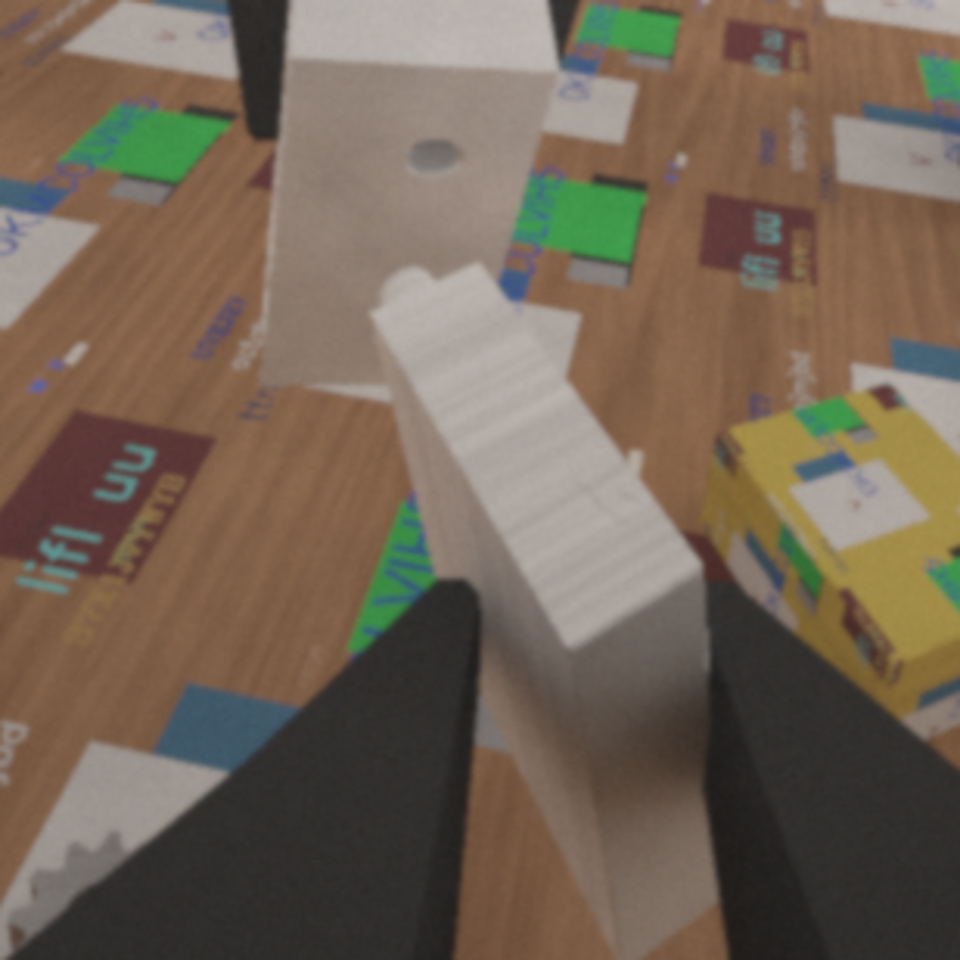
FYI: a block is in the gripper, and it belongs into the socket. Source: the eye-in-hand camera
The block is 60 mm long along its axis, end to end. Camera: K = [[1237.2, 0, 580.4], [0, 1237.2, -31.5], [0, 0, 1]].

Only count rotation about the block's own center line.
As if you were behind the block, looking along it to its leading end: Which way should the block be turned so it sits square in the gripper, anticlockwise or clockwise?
Clockwise
